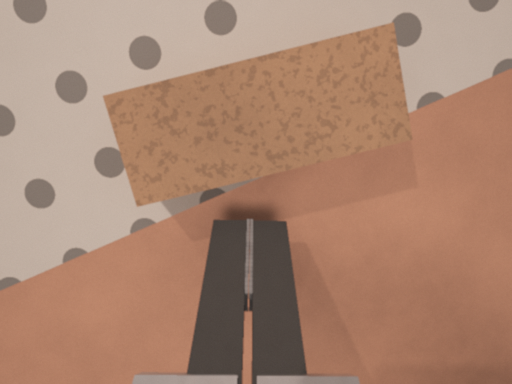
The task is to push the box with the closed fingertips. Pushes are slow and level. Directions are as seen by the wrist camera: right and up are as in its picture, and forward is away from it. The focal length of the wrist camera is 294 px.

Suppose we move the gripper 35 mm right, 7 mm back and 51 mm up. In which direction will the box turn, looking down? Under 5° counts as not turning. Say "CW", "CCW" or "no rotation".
CCW

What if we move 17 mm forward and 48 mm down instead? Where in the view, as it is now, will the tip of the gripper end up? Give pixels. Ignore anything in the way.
(250, 333)

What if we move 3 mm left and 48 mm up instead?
(242, 100)

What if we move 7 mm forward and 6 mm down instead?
(250, 240)

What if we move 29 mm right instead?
(327, 228)
